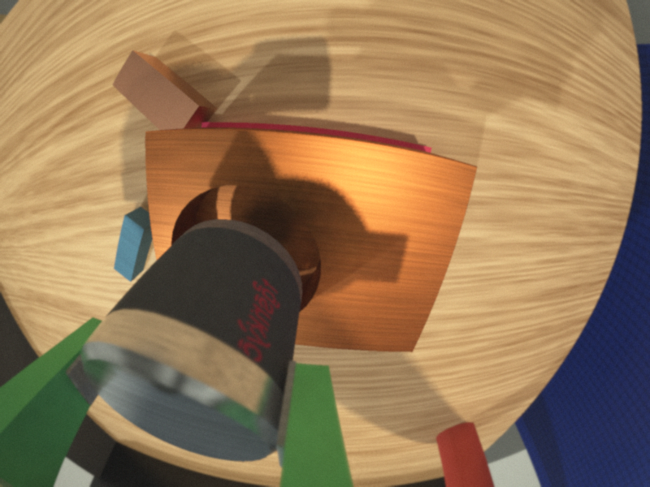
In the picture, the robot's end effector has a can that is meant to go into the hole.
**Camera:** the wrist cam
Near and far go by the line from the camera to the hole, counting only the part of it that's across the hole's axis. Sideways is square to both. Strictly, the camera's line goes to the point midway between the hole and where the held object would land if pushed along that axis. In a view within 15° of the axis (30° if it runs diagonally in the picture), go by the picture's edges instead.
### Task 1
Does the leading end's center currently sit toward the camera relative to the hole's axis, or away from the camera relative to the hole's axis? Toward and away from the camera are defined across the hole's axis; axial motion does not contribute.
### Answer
away

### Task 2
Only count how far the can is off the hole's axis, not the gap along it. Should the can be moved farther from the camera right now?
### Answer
No

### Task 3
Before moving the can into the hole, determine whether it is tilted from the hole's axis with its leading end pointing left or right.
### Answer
left

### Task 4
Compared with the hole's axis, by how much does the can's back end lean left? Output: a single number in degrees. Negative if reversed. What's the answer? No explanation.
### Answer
-2

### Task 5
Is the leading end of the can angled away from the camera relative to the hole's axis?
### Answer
no
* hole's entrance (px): (240, 265)
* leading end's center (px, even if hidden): (235, 280)
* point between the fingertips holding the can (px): (192, 360)
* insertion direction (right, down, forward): [0.02, -0.42, 0.91]
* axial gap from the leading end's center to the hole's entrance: 2.5 mm
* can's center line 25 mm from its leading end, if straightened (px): (206, 333)
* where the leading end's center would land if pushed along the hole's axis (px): (237, 276)
